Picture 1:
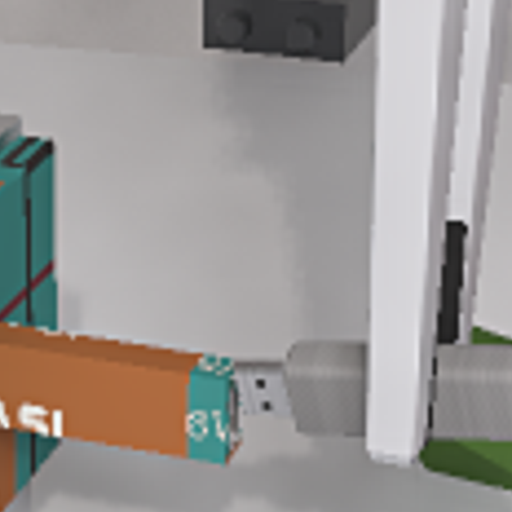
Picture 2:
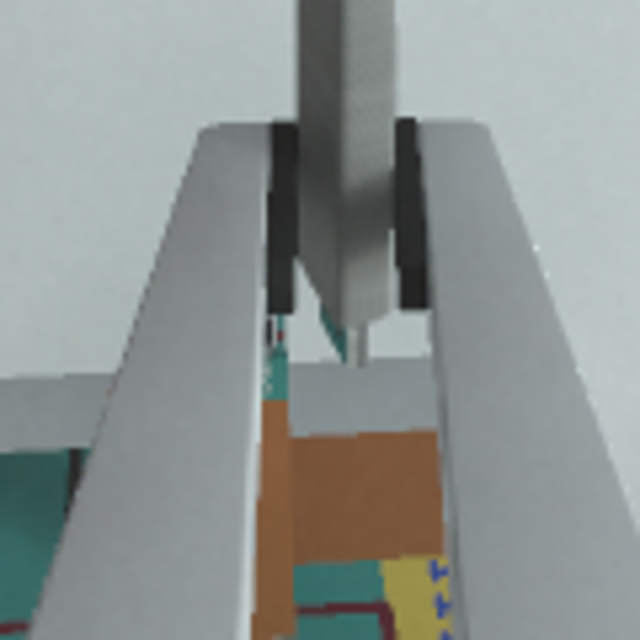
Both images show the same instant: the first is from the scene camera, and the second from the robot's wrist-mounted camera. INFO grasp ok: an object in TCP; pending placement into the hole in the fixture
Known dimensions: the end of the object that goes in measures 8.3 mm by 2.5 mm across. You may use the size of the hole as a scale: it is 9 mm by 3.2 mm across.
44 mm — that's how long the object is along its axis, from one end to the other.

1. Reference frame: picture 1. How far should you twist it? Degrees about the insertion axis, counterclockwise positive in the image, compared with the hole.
-18
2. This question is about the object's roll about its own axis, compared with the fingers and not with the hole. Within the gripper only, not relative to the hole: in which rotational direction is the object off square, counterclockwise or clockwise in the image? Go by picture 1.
Counterclockwise
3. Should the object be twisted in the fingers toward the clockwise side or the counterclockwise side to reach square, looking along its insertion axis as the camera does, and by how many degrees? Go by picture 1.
the clockwise side, 22 degrees
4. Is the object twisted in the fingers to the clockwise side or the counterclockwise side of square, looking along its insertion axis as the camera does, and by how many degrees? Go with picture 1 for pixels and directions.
the counterclockwise side, 22 degrees
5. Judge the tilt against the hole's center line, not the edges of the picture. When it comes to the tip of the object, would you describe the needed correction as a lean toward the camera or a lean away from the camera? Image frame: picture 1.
Toward
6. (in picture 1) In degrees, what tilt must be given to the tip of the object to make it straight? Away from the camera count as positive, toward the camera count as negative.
-4°
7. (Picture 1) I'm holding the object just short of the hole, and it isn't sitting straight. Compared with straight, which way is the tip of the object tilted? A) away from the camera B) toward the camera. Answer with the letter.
A
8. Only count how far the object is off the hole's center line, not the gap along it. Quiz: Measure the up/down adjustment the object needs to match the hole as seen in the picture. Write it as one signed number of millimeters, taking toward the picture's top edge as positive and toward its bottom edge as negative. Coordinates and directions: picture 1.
-3 mm
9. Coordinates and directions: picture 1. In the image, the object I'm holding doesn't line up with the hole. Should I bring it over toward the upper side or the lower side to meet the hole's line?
lower
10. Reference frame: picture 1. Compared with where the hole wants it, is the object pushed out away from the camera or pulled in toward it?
Pulled in
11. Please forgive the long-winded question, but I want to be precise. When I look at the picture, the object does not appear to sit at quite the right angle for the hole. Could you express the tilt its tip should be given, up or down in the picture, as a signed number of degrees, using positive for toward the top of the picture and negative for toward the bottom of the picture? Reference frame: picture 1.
+7°
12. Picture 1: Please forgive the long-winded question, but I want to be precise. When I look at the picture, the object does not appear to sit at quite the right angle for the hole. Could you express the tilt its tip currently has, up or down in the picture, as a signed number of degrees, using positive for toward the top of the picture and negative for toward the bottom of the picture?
-7°
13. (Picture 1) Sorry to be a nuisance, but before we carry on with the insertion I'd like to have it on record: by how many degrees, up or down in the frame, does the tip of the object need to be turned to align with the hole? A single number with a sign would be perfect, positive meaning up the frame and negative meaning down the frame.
+7°
